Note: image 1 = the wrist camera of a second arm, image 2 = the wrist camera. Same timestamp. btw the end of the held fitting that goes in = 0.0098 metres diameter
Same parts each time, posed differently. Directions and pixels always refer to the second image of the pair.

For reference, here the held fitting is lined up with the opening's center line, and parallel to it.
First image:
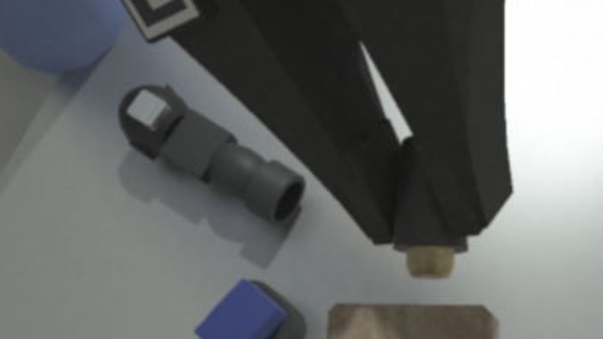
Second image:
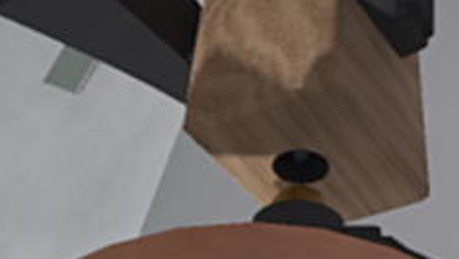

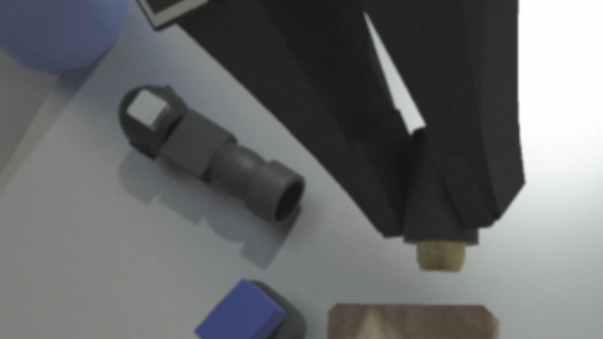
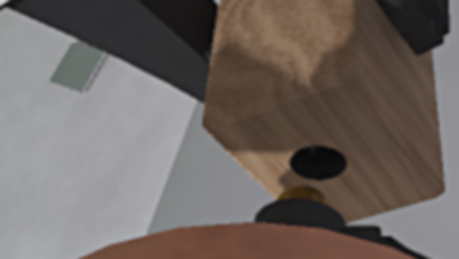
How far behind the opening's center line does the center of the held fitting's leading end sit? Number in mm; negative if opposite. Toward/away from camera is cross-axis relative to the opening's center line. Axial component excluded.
0
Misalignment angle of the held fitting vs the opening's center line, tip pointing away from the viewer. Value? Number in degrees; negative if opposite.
+3
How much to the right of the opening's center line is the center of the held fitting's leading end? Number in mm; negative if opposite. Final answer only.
-2
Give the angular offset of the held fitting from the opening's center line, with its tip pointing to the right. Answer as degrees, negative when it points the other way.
+3

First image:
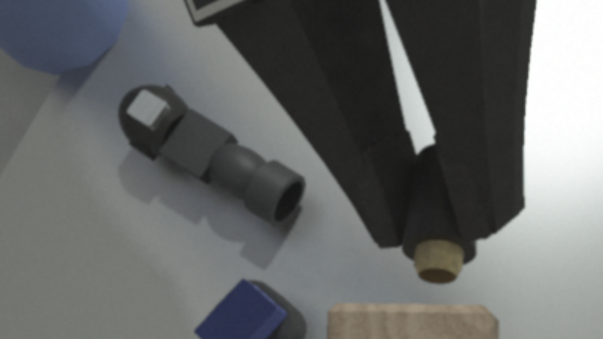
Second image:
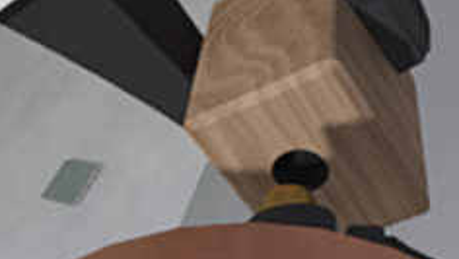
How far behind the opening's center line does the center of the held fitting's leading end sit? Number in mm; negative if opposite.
0
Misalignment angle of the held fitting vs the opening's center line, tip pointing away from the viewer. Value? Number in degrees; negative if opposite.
-16
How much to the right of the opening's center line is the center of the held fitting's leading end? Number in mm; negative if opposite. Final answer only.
-2
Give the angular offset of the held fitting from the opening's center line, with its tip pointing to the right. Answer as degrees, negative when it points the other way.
-9

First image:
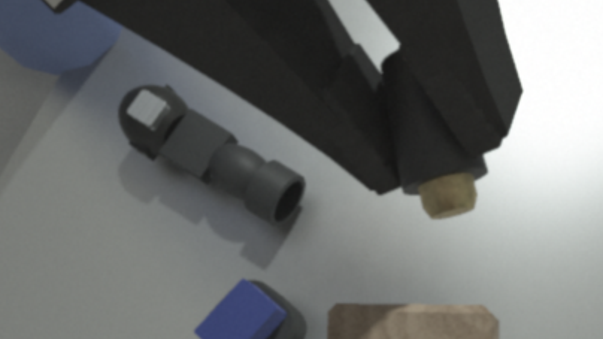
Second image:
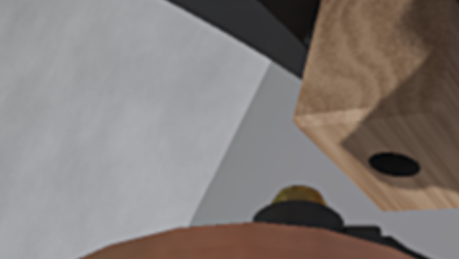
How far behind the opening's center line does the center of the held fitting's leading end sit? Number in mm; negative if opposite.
-12
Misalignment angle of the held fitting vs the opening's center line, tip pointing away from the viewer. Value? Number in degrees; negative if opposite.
+11
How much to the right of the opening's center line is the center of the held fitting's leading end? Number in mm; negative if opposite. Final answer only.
-15
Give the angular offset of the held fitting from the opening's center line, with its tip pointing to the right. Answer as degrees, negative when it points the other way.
-9

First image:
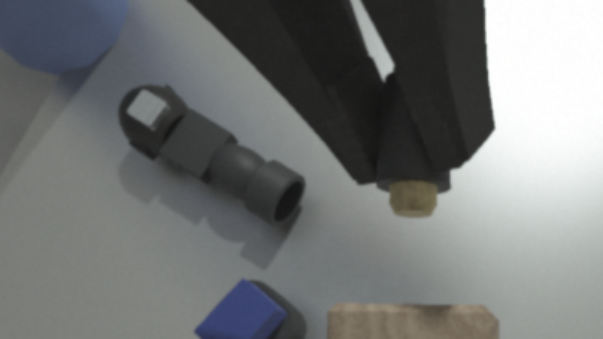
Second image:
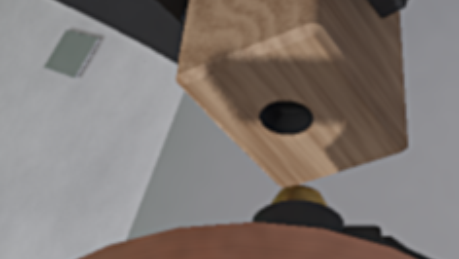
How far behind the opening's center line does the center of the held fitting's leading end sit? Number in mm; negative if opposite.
-2
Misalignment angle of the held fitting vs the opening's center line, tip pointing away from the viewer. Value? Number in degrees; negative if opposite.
0
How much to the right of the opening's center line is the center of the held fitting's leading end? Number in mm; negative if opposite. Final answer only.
+3
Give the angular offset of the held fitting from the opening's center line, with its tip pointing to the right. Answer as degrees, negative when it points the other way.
0
